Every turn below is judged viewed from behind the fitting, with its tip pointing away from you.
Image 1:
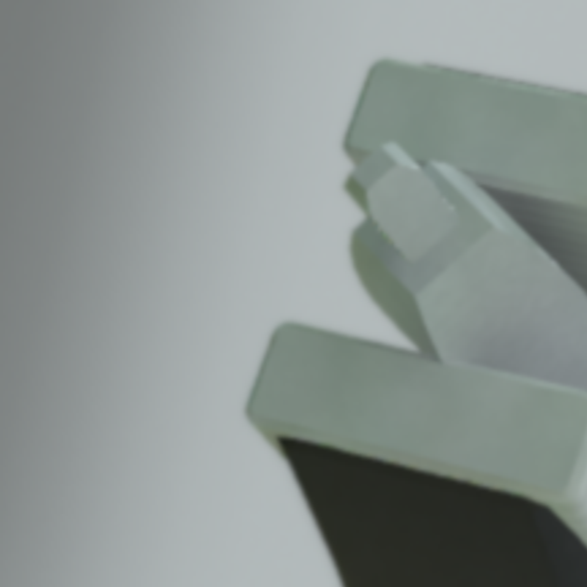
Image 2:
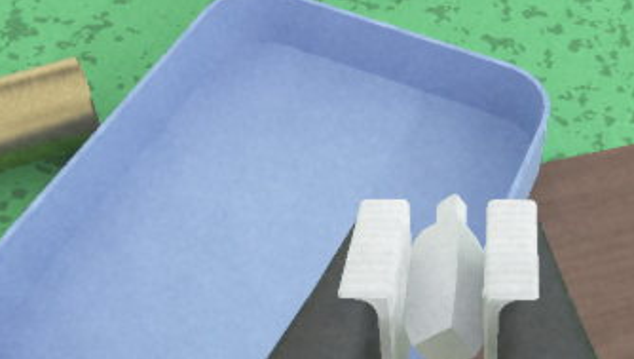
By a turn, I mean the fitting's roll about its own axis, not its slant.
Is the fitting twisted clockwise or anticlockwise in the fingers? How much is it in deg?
anticlockwise, 31.4°
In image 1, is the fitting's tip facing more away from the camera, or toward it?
toward
